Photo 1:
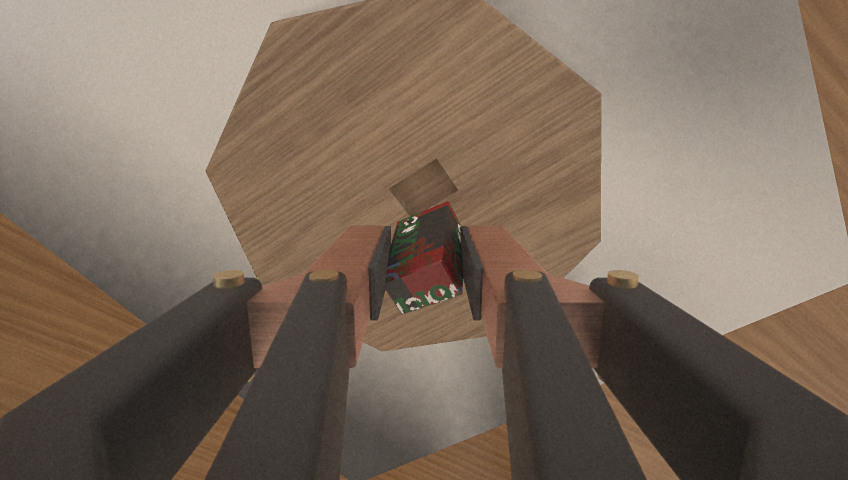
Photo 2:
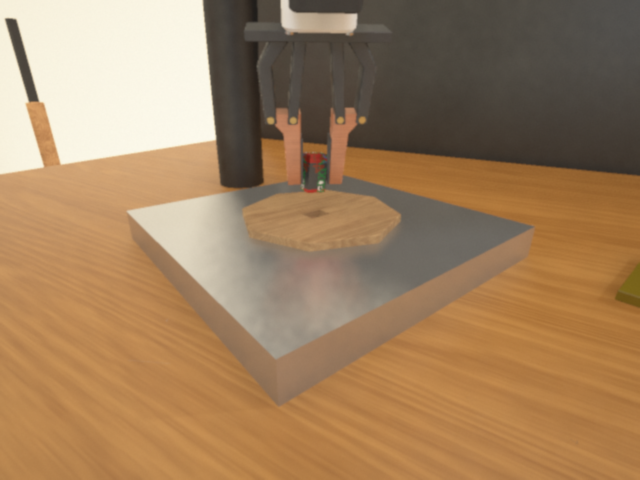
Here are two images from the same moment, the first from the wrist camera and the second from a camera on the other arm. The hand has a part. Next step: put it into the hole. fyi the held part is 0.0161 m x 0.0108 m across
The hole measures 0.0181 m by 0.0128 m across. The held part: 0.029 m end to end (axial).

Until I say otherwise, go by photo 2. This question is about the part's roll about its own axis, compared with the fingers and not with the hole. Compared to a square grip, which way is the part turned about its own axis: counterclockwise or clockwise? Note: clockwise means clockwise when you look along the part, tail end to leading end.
Counterclockwise
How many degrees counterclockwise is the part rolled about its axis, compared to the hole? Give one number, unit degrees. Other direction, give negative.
-7
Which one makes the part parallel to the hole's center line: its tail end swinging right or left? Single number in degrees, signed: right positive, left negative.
-5
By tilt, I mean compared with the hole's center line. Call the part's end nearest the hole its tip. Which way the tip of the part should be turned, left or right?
It should be turned to the right.
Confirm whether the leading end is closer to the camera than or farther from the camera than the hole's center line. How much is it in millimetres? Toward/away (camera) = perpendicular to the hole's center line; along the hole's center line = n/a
2.9 mm farther
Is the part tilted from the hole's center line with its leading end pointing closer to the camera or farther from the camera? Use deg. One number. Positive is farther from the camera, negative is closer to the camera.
-2
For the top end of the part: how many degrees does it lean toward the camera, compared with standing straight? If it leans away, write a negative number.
-2°
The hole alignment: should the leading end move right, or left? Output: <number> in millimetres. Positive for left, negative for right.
-2.4
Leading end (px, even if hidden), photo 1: (431, 225)
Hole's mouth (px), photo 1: (423, 189)
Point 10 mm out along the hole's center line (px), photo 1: (423, 203)
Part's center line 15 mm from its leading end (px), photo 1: (426, 255)
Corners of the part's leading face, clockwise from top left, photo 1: (399, 221), (447, 201), (462, 230), (415, 248)
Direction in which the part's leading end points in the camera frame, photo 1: [0.09, -0.54, 0.84]
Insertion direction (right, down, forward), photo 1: [0.00, -0.52, 0.85]
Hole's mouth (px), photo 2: (315, 213)
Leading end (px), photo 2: (312, 191)
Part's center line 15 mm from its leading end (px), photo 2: (314, 172)
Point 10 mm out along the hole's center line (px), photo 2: (315, 201)
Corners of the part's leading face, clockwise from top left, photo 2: (301, 190), (317, 189), (324, 192), (307, 193)
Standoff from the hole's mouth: 18.0 mm
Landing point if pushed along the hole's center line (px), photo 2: (312, 212)
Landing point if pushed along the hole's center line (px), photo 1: (430, 198)
